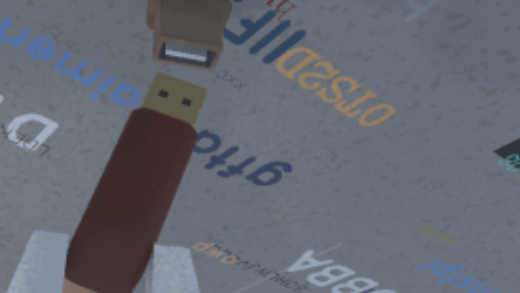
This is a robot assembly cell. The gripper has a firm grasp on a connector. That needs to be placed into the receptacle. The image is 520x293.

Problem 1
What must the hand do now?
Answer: Tilt the connector's rear end 16.3° right, pivoting on its tip. Roll it 4.0° clockwise, as seen from its rear end. Move the connector 0.11 cm right and 0.16 cm away from the camera. Then push it straight in.
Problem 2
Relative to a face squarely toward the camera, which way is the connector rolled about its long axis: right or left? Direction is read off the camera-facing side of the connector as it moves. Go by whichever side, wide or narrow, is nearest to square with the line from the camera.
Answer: Left
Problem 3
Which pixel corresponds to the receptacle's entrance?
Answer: (187, 55)
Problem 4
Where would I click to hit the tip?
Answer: (181, 86)
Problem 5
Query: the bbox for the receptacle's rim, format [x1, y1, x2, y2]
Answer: [157, 41, 217, 68]
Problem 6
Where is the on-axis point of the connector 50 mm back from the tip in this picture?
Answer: (100, 271)
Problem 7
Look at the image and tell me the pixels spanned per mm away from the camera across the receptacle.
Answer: 3.2
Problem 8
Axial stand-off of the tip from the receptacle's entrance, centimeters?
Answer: 1.14 cm
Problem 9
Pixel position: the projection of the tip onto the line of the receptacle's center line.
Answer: (186, 91)
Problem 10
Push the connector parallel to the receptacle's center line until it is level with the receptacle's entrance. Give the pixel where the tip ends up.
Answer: (182, 50)
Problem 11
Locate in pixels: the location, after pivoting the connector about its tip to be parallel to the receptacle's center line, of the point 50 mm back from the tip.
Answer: (174, 285)
